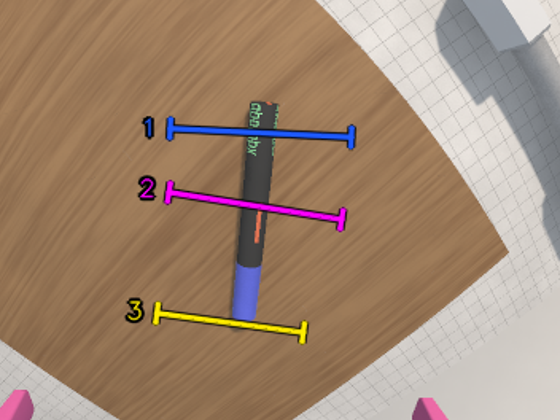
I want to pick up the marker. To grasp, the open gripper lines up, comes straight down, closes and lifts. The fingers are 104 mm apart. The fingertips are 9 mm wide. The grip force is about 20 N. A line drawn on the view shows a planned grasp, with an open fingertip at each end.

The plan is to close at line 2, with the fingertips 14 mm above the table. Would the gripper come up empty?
Yes
